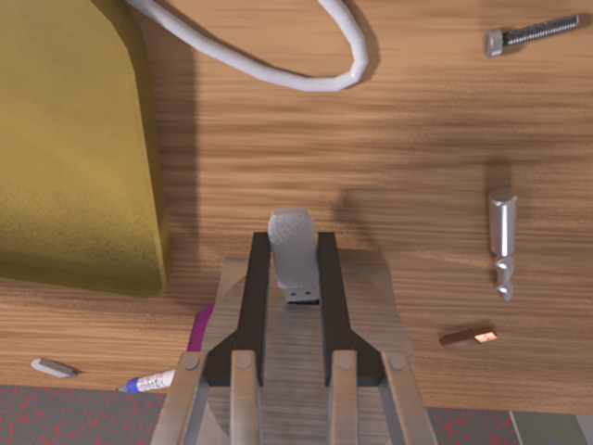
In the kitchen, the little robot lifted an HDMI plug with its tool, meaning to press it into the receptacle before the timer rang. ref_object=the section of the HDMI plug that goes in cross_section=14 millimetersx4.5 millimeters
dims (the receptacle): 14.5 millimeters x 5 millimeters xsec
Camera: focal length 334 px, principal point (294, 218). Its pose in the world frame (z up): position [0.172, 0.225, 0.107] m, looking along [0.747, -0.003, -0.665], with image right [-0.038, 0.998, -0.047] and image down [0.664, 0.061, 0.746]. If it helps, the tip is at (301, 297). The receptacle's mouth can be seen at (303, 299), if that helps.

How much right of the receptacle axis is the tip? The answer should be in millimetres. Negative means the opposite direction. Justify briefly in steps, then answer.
Tip at (301, 297), receptacle at (303, 299)
Gap along the axis ≈ 4.5 mm
Pushed straight in, it lands at (301, 302)
Its miss has a component of 2.2 px left
Scale that way ≈ 2.21 px/mm
Offset = 2.2 / 2.21 = 1.0 mm
=> -1.0
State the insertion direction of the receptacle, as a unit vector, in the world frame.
[1.00, 0.00, 0.00]
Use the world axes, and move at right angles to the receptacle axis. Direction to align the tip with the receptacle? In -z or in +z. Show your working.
Move right ≈ 1.0 mm, along [0.00, 1.00, 0.08]
Move away from the camera ≈ 1.3 mm, along [0.00, 0.08, -1.00]
z: 1.0 × 0.08 + 1.3 × -1.0 = -1.2 mm
=> -z
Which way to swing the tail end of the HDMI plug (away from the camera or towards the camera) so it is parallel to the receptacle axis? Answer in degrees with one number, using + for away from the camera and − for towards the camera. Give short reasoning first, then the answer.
Tip at (301, 297)
30 mm back along its center line: (293, 241)
If it were straight, that would be at (306, 258)
The difference has a component of 17.3 px away from the camera
At about 2.1 px/mm, that's 17.3 / 2.1 = 8.2 mm
Its tail end leans asin(8.2 / 30) = 16° that way, so its tip points towards the camera
=> -16
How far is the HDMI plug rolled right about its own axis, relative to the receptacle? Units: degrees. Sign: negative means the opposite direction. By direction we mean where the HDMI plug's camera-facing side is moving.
+2
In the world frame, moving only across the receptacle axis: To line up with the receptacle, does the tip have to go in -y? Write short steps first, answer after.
Move right ≈ 1.0 mm, along [0.00, 1.00, 0.08]
Move away from the camera ≈ 1.3 mm, along [0.00, 0.08, -1.00]
y: 1.0 × 1.0 + 1.3 × 0.08 = 1.1 mm
=> no
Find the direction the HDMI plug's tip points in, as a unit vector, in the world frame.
[0.94, 0.17, 0.29]
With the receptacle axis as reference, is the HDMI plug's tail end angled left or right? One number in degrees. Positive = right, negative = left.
-11
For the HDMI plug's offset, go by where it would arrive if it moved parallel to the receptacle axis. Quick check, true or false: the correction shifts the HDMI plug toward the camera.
False
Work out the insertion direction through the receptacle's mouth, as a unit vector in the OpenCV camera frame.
[-0.04, 0.66, 0.75]
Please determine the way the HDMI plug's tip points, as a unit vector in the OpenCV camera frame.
[0.12, 0.85, 0.51]
